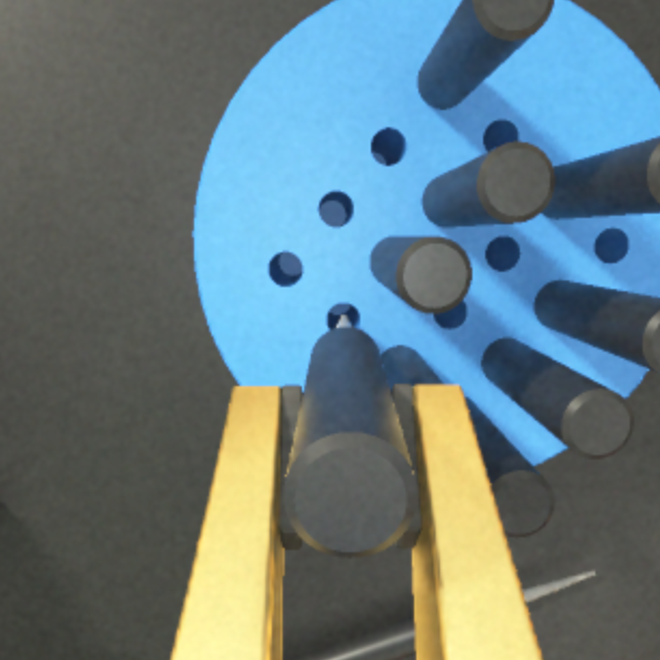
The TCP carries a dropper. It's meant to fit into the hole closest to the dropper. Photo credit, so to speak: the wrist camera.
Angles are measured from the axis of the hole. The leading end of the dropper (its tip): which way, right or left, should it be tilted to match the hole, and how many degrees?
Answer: Left, 2°
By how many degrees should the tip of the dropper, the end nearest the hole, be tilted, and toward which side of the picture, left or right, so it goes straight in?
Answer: 2° to the left
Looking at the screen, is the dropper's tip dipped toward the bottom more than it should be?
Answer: No
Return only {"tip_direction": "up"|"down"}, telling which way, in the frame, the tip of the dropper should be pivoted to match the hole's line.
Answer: {"tip_direction": "down"}
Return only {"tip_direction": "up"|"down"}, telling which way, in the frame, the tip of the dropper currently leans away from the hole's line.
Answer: {"tip_direction": "up"}
